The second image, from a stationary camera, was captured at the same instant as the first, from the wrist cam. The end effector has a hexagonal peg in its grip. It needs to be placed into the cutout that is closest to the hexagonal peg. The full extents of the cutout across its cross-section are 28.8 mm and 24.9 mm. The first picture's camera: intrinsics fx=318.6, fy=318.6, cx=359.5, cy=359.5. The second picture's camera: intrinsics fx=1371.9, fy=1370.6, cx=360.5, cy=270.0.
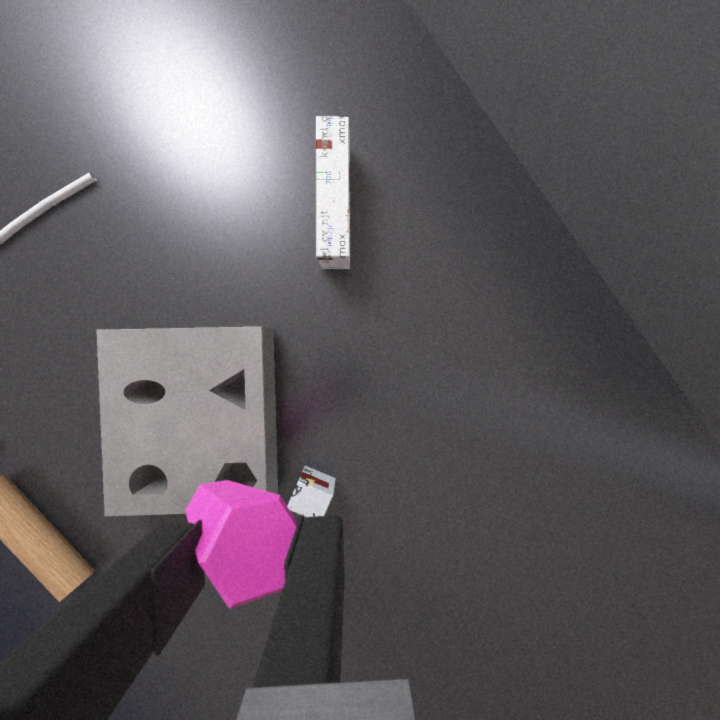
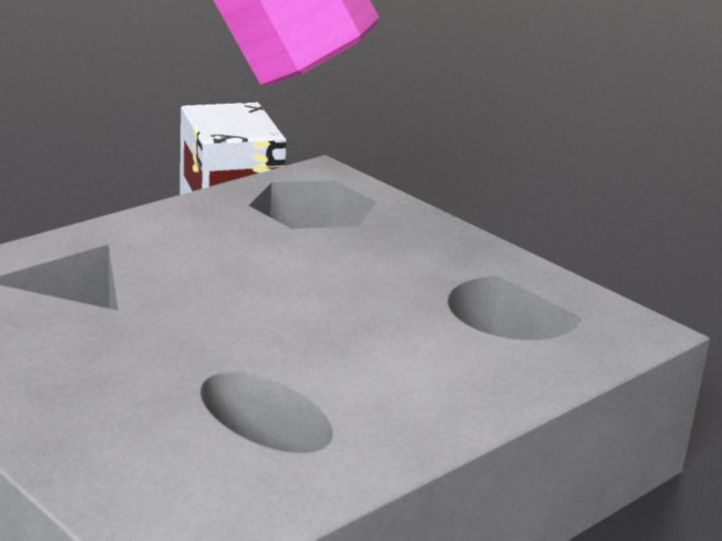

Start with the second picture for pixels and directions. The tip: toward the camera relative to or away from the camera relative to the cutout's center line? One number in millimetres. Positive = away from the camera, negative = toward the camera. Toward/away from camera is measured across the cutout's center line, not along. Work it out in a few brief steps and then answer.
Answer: The second picture: tip at [322, 55], cutout at [313, 203]
The first picture: tip at [213, 504], cutout at [235, 481]
Let g be the gap along the axis, d the offset away from the second picture's camera, and s the offset to the right in the second picture
s ≈ 0.1 mm
In the second picture it looks 30.7 mm out along the axis: 0.91 g + 0.4 d = 30.7
In the first picture it looks -0.1 mm across the axis (right is positive): 1.0 d + 0.02 s = -0.1
Solving: g = 33.8 mm, d = -0.1 mm
Final answer: -0.1

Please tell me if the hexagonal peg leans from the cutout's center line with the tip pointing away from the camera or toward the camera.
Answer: toward
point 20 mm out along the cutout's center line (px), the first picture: [223, 494]
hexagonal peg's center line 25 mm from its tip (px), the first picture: [218, 510]
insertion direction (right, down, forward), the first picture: [-0.02, -0.03, 1.00]
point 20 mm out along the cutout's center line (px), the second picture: [318, 117]
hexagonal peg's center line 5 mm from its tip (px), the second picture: [311, 34]
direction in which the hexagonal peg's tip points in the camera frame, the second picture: [0.47, 0.84, 0.25]
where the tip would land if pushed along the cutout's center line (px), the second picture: [314, 203]
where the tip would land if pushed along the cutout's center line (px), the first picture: [235, 481]
